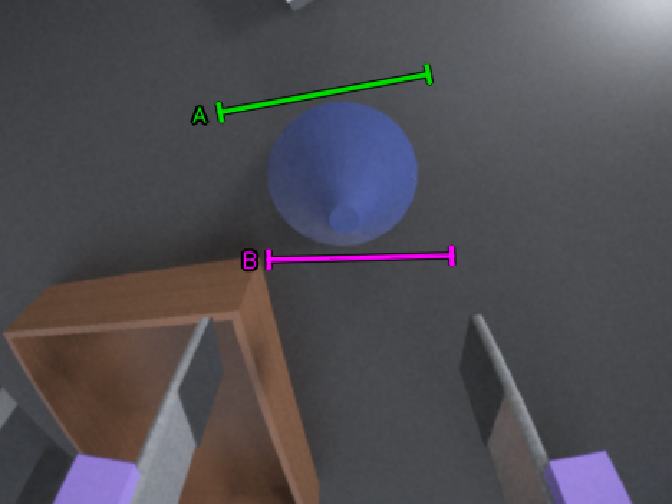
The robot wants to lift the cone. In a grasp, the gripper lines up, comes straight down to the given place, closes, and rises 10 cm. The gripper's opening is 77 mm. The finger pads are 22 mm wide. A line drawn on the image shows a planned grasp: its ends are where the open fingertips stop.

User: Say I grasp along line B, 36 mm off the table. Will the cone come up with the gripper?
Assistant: No
